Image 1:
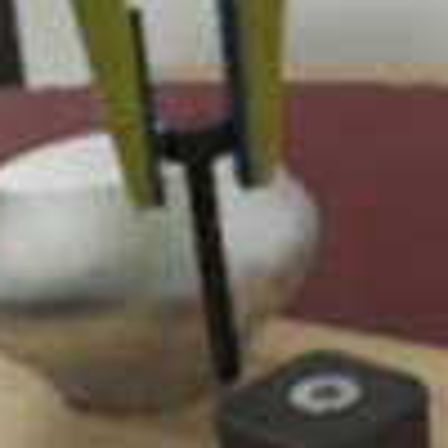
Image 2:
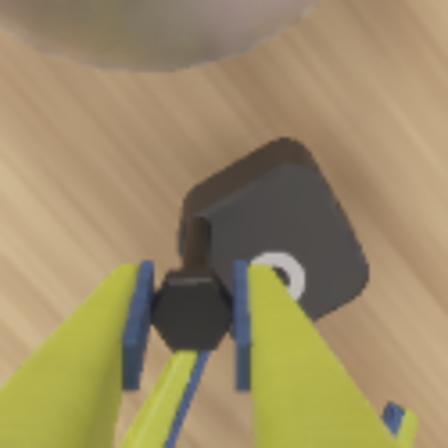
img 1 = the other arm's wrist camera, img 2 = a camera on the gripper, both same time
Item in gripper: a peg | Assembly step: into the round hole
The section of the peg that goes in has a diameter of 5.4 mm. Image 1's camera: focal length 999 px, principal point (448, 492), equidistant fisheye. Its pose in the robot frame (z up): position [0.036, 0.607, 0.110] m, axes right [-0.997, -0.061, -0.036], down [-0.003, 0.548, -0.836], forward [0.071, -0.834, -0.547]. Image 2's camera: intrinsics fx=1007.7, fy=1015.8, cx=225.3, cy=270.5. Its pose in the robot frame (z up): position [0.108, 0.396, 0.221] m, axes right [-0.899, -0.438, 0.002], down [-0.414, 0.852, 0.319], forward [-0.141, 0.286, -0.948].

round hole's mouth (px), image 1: (325, 392)
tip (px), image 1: (229, 384)
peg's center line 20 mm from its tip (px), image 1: (214, 283)
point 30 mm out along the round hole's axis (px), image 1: (308, 232)
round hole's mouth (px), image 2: (274, 281)
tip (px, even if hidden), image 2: (198, 226)
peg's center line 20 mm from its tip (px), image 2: (196, 257)
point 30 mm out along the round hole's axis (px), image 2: (282, 338)
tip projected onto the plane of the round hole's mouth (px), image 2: (198, 226)
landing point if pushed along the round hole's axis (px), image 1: (229, 385)

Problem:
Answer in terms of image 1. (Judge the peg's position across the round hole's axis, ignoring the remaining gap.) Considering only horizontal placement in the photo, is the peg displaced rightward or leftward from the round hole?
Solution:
It's displaced leftward.

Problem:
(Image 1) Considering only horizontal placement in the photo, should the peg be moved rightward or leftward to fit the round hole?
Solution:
It should be moved rightward.

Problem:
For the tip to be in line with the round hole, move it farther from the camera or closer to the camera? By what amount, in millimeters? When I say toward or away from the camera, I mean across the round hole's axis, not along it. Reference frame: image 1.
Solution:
8 mm closer

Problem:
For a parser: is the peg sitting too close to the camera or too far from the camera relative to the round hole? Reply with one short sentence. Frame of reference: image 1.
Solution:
It is too far from the camera.
